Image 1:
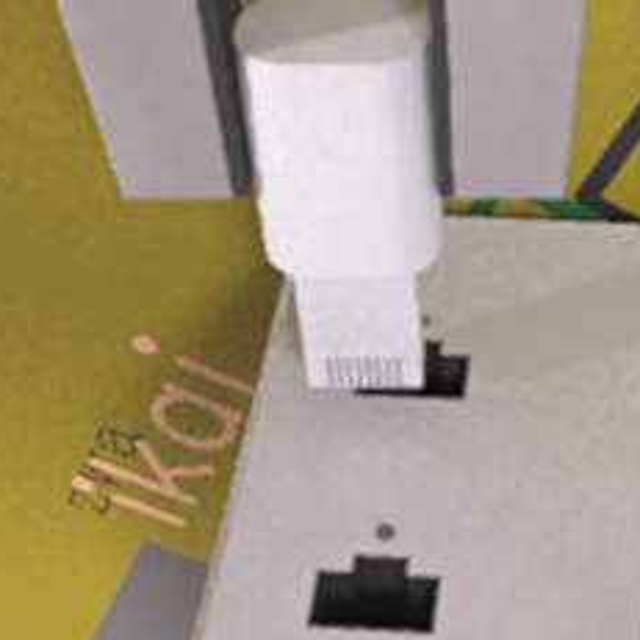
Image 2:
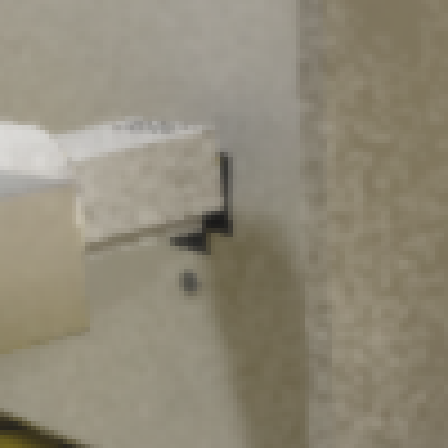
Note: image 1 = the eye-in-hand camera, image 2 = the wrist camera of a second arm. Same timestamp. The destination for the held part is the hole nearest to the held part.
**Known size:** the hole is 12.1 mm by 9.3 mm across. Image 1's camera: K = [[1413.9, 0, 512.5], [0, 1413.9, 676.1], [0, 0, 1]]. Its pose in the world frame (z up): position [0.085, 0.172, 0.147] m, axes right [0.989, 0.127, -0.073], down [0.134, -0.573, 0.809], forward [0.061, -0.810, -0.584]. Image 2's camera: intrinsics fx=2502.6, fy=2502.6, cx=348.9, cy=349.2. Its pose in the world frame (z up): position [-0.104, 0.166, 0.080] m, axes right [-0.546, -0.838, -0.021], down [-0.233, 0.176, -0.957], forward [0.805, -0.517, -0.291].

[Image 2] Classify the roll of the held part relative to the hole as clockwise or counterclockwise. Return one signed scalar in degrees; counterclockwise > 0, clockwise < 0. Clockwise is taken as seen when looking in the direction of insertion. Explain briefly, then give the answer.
Across its tip, its midline runs from x=172, y=109 to x=185, y=213
Matched to the hole, that would run from x=175, y=109 to x=182, y=213
So it's rolled about 4° counterclockwise
Answer: +4
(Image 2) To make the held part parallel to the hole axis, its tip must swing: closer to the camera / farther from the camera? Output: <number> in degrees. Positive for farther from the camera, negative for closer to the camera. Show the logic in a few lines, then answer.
If it were straight, the held part would be seen about 55° from end-on
It's seen about 55° from end-on
Its tail end leans 55 - 55 = 0°
Answer: 0
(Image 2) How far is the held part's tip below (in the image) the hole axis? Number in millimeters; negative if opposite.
-2.1
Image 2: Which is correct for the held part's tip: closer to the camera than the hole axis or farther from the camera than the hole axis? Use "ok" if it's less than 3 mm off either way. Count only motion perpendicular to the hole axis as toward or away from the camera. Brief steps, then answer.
Image 2: tip at x=179, y=161, hole at x=187, y=185
Image 1: tip at x=367, y=367, hole at x=412, y=375
Let g be the gap along the axis, d the offset away from image 2's camera, and s the offset downward in image 2
s ≈ -2.1 mm
In image 2 it looks 0.3 mm out along the axis: 0.82 g + 0.58 d = 0.3
In image 1 it looks -4.6 mm across the axis (right is positive): 0.99 d - 0.11 s = -4.6
Solving: g = 3.8 mm, d = -4.9 mm
Answer: closer
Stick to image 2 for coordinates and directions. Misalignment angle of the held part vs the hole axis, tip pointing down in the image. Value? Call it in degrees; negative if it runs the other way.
-2
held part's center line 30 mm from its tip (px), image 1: x=340, y=98
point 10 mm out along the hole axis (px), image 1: x=406, y=301
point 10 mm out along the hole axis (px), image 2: x=90, y=204
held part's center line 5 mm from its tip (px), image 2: x=130, y=173
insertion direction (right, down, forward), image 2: [0.76, -0.20, 0.62]
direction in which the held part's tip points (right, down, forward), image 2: [0.76, -0.24, 0.61]
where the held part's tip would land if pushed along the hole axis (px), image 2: x=215, y=154
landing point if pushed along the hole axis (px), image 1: x=370, y=394
